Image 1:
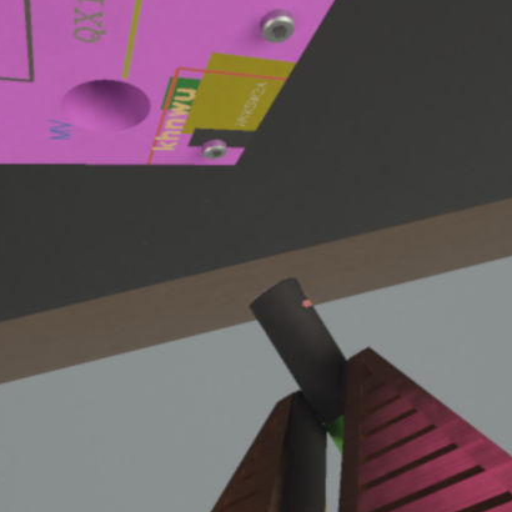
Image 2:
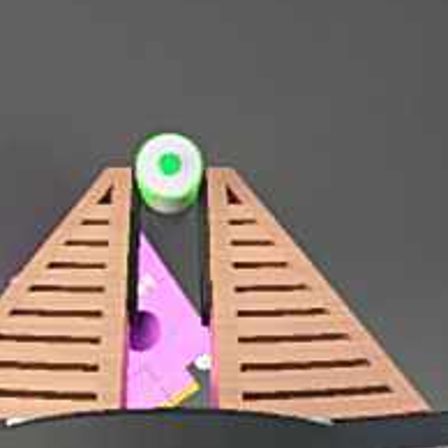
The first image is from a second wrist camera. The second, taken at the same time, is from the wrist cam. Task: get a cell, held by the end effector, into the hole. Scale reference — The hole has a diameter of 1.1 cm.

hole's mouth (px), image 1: [107, 107]
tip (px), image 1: [271, 291]
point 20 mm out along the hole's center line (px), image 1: [144, 255]
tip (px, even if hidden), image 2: [169, 204]
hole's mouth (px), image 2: [140, 331]
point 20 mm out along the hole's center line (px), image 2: [159, 350]
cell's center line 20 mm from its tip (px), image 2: [169, 189]
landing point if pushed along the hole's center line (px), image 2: [147, 200]
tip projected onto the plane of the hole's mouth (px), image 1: [242, 180]
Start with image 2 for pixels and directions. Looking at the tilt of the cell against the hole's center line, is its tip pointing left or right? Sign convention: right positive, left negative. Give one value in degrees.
14
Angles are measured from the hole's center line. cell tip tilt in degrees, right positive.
14
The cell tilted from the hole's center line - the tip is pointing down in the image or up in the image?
down
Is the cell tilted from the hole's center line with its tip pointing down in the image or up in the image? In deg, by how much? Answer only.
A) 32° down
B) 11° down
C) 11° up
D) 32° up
B
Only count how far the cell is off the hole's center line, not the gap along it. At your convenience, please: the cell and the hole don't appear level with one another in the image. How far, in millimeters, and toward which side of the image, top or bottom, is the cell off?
Toward the top, 33 mm
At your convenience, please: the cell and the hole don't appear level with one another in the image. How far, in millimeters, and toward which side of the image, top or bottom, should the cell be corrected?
Toward the bottom, 33 mm
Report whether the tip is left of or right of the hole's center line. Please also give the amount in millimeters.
2 mm right
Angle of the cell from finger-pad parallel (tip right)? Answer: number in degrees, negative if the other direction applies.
0
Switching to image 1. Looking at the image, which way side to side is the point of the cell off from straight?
Left
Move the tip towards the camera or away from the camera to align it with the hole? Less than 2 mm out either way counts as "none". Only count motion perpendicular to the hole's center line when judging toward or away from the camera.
towards
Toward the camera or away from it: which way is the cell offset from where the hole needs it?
Away
